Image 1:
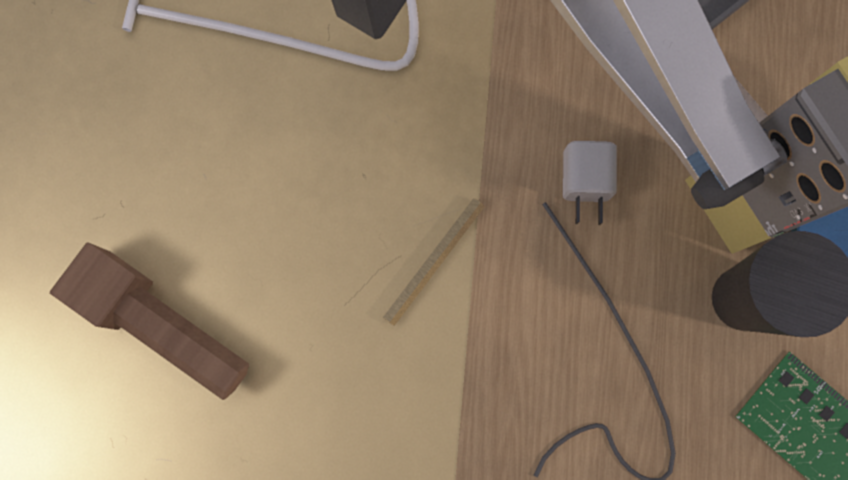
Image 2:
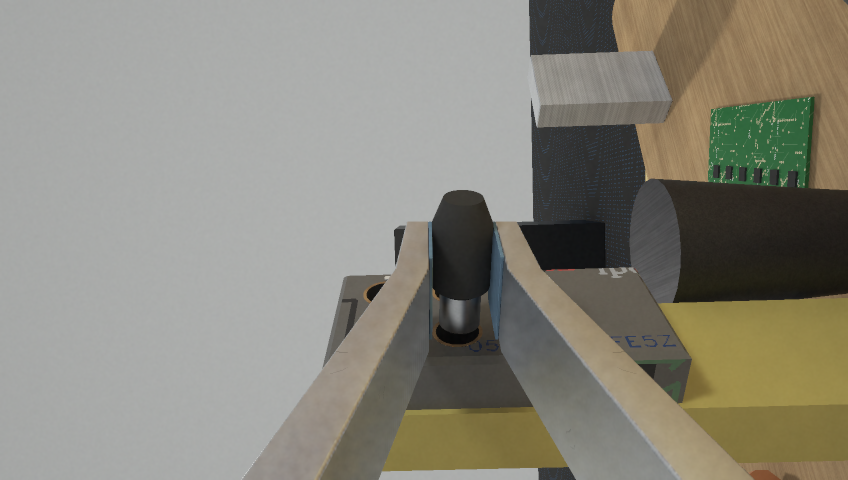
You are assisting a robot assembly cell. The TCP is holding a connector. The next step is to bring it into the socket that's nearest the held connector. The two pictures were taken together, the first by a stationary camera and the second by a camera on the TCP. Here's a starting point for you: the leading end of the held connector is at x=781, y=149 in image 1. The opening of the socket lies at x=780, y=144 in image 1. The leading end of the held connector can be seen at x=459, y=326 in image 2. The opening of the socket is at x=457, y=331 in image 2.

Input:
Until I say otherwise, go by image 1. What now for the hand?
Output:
Swing the connector's back end 2° nearer to the camera, pivoting on its tip. Shift the connector 1.7 mm toward the top of the picture and 0.5 mm nearer to the camera. Then guide it straight in.
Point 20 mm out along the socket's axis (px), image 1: x=737, y=169
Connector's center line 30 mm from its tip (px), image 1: x=717, y=187
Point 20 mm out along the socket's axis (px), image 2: x=456, y=269
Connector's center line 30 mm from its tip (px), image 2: x=462, y=230
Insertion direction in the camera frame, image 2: [0.04, 0.89, 0.46]
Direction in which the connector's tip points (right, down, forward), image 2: [0.00, 0.89, 0.45]
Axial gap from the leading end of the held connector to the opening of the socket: 0.3 mm
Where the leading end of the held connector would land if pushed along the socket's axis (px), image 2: x=459, y=327
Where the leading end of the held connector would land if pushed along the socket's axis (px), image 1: x=781, y=148
